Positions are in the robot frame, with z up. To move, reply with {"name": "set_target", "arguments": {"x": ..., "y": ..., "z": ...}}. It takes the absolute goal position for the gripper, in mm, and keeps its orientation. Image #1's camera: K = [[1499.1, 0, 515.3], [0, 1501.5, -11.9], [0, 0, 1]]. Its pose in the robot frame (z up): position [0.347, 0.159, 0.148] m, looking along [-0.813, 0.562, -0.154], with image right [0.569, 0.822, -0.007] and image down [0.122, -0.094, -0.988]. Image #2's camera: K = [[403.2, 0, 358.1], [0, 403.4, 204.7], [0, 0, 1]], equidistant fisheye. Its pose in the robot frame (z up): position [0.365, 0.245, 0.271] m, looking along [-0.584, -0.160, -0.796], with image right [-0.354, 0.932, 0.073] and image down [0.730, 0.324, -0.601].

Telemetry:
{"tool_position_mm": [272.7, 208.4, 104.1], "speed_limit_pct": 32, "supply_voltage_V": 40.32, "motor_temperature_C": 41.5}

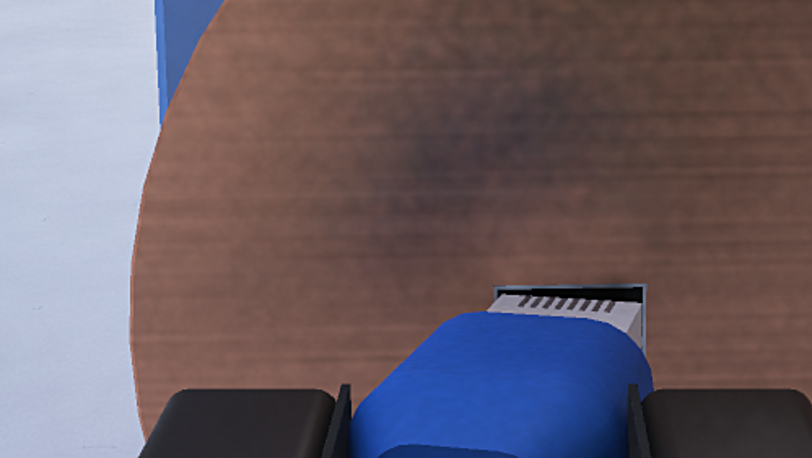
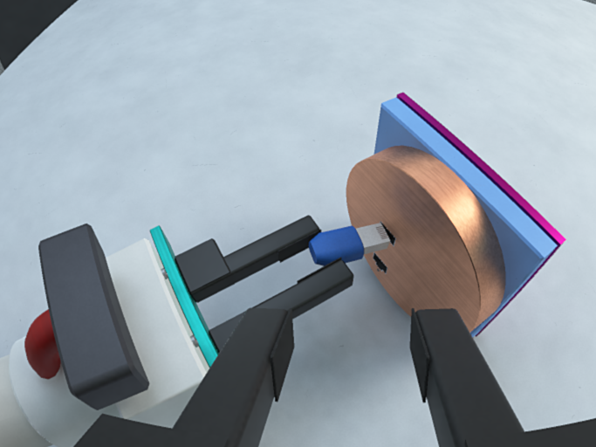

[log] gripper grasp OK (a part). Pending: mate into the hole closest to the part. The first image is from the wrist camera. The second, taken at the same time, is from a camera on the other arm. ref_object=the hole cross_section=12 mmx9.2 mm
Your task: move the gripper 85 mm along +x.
{"name": "set_target", "arguments": {"x": 357.7, "y": 208.4, "z": 104.1}}
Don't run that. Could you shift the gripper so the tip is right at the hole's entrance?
{"name": "set_target", "arguments": {"x": 271.2, "y": 209.4, "z": 104.2}}
